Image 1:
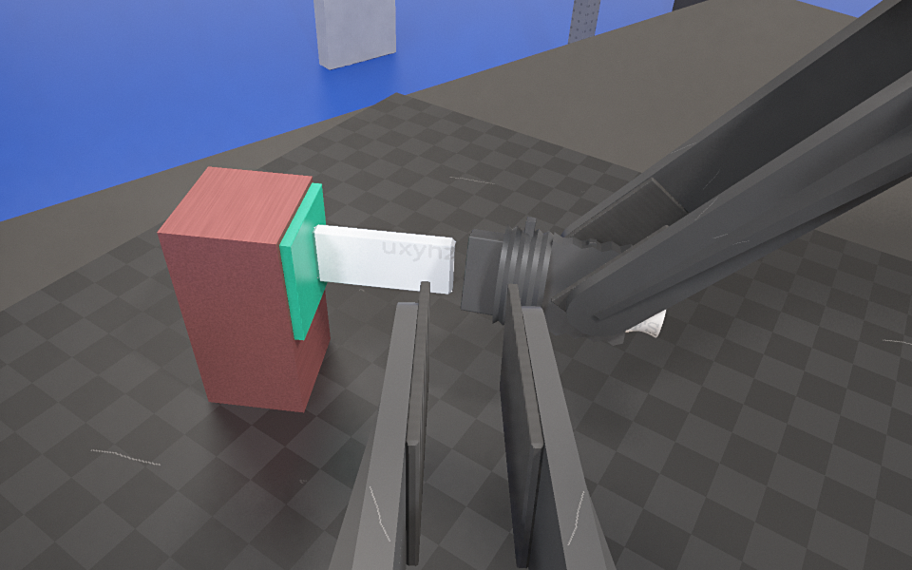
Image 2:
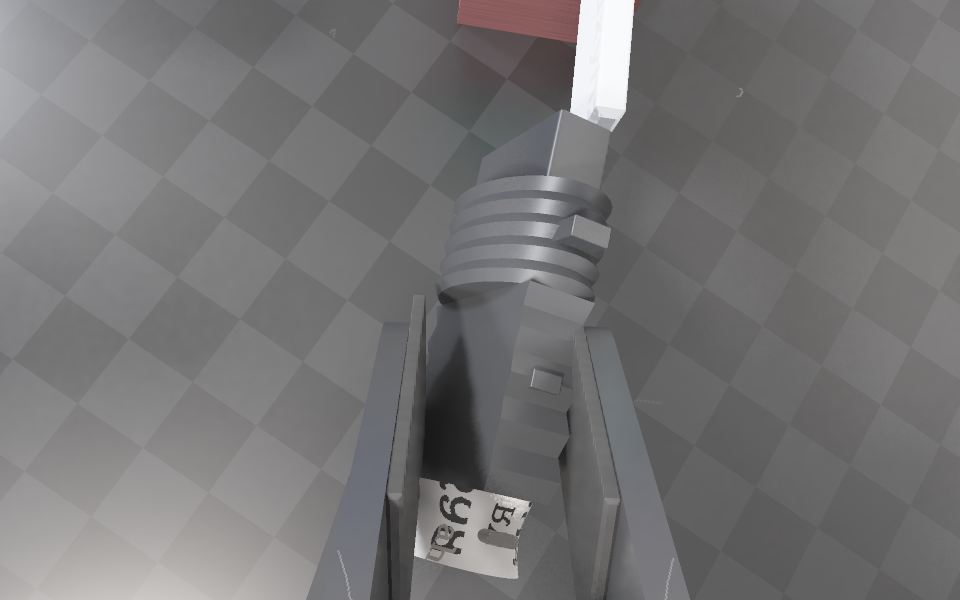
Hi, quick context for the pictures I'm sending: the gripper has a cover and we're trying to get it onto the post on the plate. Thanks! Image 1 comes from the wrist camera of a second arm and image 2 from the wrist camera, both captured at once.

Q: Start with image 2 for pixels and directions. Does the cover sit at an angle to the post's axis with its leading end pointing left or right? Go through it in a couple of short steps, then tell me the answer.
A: Leading end at [542, 145]
50 mm back along its center line: [474, 461]
If it were straight, that would be at [509, 467]
The difference has a component of 35.4 px left
At about 6.96 px/mm, that's 35.4 / 6.96 = 5.1 mm
Its tail end leans asin(5.1 / 50) = 6° that way, so its leading end points right
Answer: right

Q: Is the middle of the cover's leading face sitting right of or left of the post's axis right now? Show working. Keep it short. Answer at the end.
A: Leading end at [542, 145], post at [593, 142]
Gap along the axis ≈ 5.0 mm
Pushed straight on, it lands at [545, 115]
Its miss has a component of 49.8 px left
Scale that way ≈ 6.16 px/mm
Offset = 49.8 / 6.16 = 8.1 mm
Answer: left

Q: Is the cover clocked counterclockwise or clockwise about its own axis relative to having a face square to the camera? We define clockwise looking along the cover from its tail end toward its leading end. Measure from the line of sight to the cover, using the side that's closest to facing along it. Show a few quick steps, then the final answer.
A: Across its leading end, its midline runs from [517, 134] to [566, 155]
Square to the camera, that would run from [514, 139] to [570, 151]
So it's rolled about 26° clockwise
Answer: clockwise

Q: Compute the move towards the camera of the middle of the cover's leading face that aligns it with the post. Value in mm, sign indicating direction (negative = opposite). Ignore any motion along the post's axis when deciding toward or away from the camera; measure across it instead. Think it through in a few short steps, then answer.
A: Image 2: leading end at [542, 145], post at [593, 142]
Image 1: leading end at [466, 269], post at [453, 267]
Let g be the gap along the axis, d the offset away from image 2's camera, and s the offset to the right in image 2
s ≈ -8.1 mm
In image 2 it looks 0.9 mm out along the axis: 0.91 g + 0.41 d + 0.01 s = 0.9
In image 1 it looks 0.4 mm across the axis (down is positive): 0.65 d - 0.76 s = 0.4
Solving: g = 5.1 mm, d = -8.9 mm
Answer: -8.9

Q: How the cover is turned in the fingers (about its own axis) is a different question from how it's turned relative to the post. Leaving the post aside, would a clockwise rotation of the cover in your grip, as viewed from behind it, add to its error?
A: Yes

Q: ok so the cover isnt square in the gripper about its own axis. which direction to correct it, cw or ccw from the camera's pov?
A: ccw

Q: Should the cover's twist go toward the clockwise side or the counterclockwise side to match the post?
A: counterclockwise

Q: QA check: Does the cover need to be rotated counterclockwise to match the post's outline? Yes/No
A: Yes

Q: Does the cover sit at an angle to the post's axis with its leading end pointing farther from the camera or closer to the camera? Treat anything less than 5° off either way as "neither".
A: neither

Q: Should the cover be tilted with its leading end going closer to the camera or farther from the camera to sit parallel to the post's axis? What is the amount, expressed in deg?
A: closer, 1°
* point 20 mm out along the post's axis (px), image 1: [510, 272]
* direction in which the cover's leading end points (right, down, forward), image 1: [-0.98, -0.16, 0.14]
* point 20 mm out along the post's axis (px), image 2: [583, 256]
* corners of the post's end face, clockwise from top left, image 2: [598, 115], [620, 118], [588, 166], [569, 163]
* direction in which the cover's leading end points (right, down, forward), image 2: [0.21, -0.95, 0.23]
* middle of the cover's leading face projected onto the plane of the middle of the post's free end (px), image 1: [451, 267]
